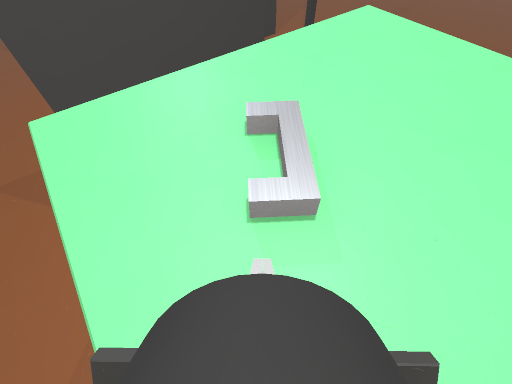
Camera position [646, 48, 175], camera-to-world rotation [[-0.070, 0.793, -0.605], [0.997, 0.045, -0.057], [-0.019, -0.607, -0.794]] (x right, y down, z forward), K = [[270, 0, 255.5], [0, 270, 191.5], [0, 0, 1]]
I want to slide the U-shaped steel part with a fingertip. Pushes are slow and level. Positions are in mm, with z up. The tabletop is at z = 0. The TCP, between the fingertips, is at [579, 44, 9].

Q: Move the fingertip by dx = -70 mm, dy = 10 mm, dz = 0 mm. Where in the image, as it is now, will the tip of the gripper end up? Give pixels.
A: [279, 181]

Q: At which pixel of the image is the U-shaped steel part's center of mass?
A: [284, 151]

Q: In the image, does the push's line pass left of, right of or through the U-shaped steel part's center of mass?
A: Through it

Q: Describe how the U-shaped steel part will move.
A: It slides along with almost no turn.

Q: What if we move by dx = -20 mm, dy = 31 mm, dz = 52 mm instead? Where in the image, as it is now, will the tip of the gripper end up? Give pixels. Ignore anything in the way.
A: [323, 193]

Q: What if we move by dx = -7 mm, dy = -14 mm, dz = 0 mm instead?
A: [241, 253]

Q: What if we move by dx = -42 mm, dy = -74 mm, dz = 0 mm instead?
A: [166, 206]

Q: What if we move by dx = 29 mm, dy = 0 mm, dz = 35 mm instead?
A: [258, 294]
